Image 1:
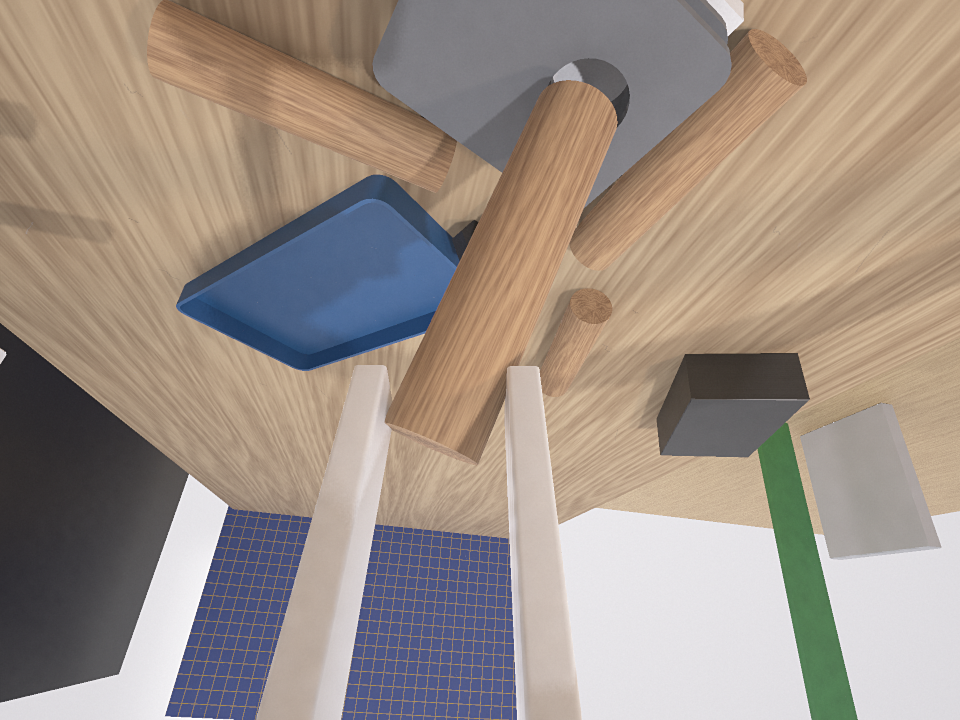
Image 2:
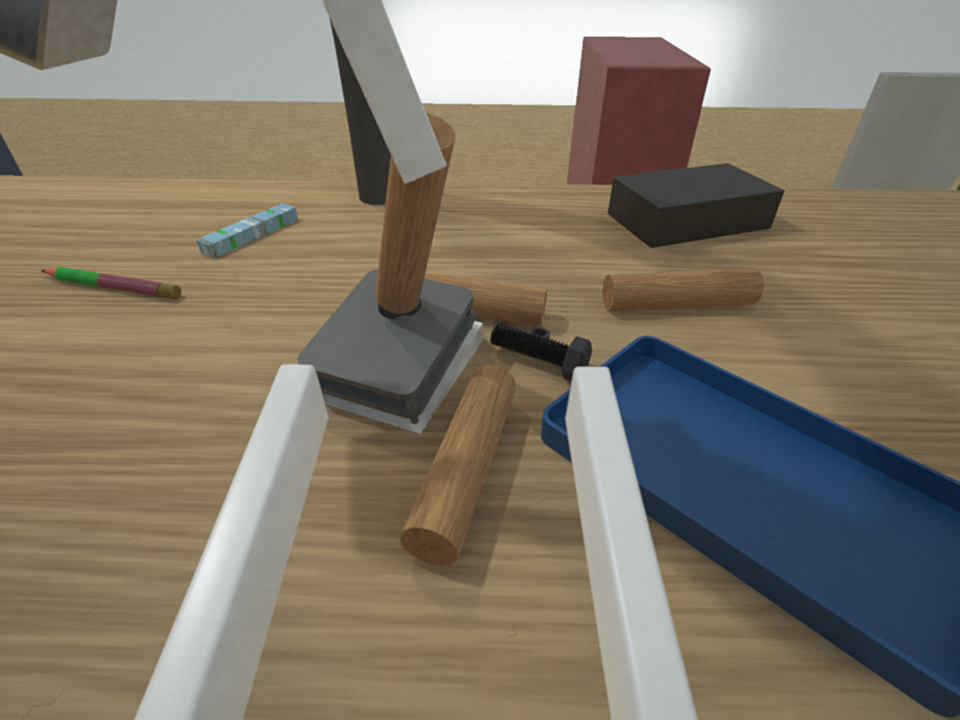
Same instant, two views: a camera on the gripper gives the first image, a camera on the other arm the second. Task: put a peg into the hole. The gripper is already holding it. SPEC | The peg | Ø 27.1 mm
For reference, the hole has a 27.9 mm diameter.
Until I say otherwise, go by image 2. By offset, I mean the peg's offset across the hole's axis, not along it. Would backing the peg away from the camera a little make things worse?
No

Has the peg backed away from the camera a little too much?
No

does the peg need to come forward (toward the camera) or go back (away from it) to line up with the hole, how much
back, 2.5 mm

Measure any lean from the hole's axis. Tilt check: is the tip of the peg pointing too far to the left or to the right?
left

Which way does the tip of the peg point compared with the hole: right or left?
Left

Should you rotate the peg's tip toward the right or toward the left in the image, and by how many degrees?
Toward the right, 14°

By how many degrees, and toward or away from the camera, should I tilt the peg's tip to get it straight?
12 degrees, toward the camera.

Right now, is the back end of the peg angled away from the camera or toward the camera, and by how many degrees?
Toward the camera, 12 degrees

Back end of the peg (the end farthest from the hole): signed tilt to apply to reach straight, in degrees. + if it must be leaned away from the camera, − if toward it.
12°
